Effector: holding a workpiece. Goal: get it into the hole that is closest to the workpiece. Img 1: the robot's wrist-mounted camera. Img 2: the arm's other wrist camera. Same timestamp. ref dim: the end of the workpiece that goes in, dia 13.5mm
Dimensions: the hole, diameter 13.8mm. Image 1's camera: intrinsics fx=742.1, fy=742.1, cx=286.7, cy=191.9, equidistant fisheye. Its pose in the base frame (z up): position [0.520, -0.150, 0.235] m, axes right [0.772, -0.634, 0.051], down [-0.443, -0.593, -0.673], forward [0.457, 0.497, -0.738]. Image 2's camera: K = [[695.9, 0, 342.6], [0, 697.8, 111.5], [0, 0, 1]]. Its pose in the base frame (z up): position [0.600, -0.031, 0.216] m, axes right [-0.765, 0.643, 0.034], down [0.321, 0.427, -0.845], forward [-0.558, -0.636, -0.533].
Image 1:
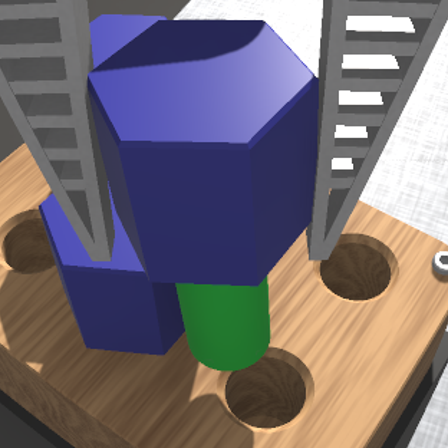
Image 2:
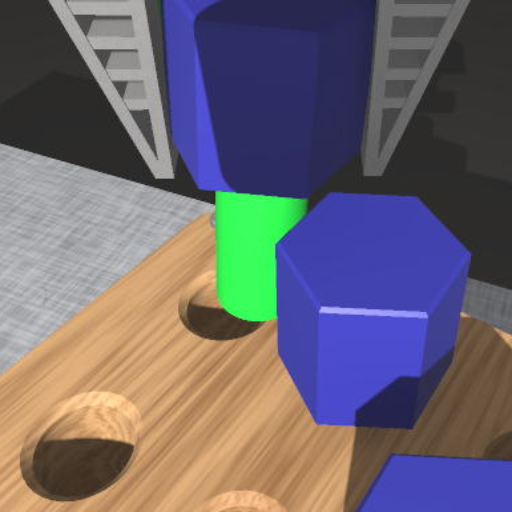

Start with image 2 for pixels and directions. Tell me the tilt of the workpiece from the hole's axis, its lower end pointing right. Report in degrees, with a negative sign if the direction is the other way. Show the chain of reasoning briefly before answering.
Lower end at (258, 291)
50 mm back along its center line: (269, 8)
If it were straight, that would be at (246, 3)
The difference has a component of 22.2 px right
At about 8.2 px/mm, that's 22.2 / 8.2 = 2.7 mm
Its back end leans asin(2.7 / 50) = 3° that way, so its lower end points left
Answer: -3

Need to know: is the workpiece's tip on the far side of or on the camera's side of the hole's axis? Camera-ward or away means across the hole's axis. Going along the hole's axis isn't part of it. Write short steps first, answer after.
Image 2: lower end at (258, 291), hole at (226, 301)
Image 1: lower end at (229, 338), hole at (265, 388)
Let g be the gap along the axis, d the offset away from image 2's camera, and s the offset to the right in image 2
s ≈ 5.4 mm
In image 2 it looks 1.0 mm out along the axis: 0.68 g + 0.73 d - 0.02 s = 1.0
In image 1 it looks 7.8 mm out along the axis: 0.46 g - 0.87 d - 0.17 s = 7.8
Solving: g = 7.9 mm, d = -5.8 mm
Answer: camera's side

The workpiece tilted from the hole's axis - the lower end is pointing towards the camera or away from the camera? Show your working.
If it were straight, the workpiece would be seen about 43° from end-on
It's seen about 42° from end-on
Its back end leans 43 - 42 = 1° towards the camera, so its lower end points away from the camera
Answer: away

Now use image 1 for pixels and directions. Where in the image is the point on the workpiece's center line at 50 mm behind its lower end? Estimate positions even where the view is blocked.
(200, 96)

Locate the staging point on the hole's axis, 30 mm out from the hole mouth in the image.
(271, 286)

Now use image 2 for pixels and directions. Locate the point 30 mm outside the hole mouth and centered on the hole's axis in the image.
(215, 161)

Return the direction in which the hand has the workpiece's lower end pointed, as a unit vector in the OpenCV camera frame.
[-0.09, 0.83, 0.55]

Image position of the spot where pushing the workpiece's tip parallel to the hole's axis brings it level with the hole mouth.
(260, 324)

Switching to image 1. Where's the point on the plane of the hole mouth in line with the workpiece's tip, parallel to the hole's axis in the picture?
(229, 361)
